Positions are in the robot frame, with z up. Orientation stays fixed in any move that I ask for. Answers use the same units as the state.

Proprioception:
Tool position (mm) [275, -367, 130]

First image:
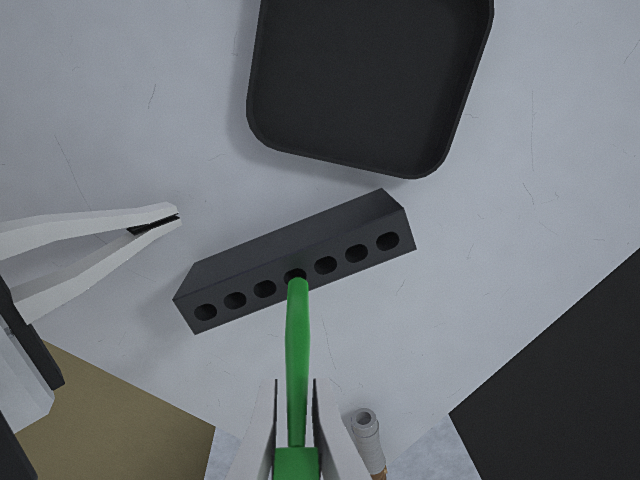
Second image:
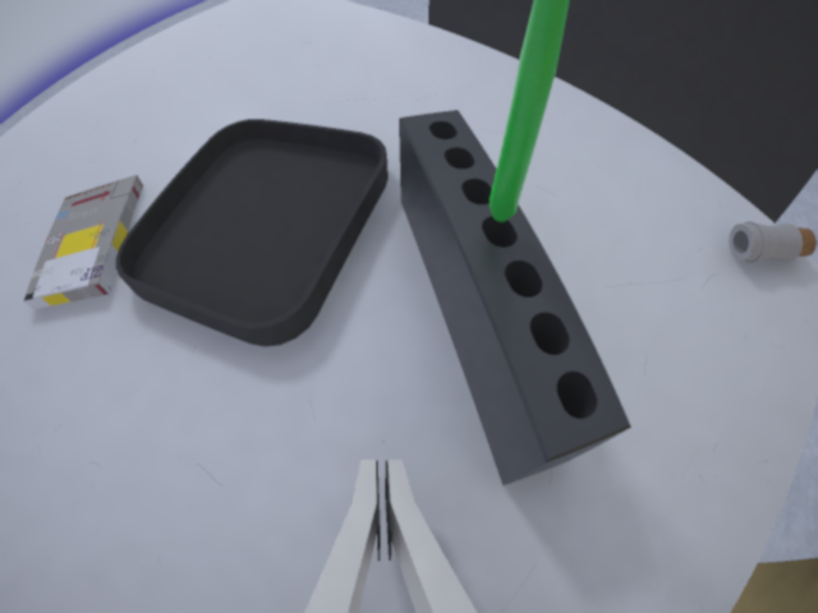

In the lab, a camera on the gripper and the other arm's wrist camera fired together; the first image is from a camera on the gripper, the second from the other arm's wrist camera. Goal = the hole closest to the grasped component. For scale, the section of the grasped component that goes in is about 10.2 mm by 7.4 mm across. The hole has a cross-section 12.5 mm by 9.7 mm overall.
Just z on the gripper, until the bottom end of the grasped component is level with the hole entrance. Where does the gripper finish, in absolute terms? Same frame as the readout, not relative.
[275, -367, 124]
